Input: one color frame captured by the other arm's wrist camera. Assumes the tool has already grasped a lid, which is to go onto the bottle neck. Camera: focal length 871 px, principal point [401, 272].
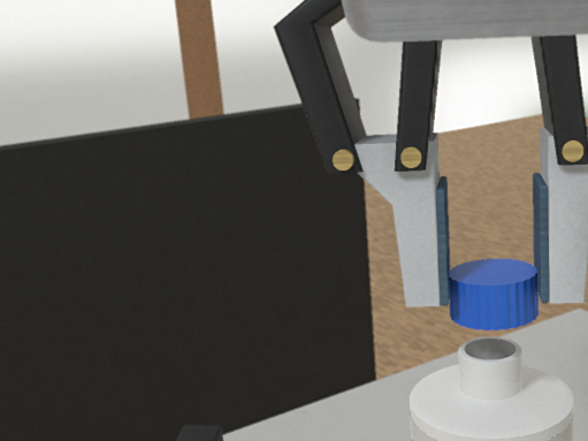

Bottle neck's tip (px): [490, 348]
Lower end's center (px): [494, 314]
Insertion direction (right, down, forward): [0.05, 0.94, 0.33]
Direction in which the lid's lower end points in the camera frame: [0.07, 0.95, 0.30]
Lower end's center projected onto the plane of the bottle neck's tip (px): [494, 359]

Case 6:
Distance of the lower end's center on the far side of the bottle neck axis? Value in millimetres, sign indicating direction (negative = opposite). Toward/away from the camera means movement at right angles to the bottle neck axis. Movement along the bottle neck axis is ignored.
-6.3

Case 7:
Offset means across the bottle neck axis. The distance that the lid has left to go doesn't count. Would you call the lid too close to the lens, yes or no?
Yes

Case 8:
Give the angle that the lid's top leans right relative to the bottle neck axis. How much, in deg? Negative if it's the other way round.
-1

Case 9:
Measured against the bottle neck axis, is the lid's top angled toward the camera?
No
